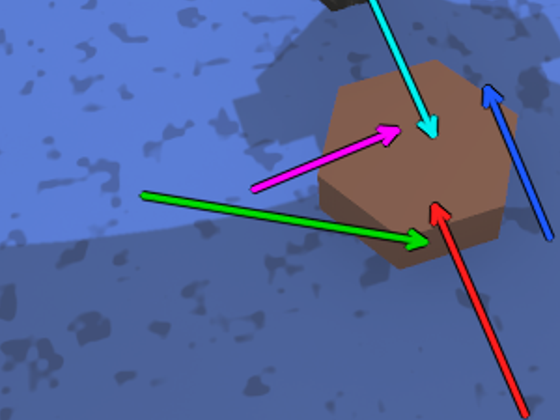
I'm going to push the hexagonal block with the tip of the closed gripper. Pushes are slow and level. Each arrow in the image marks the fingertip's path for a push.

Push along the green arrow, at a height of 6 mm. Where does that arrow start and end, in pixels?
From (143, 195) to (424, 241)

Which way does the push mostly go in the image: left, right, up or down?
right

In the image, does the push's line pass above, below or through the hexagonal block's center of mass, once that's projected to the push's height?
Below it

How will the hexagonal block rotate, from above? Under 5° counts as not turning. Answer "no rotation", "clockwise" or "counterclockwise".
counterclockwise
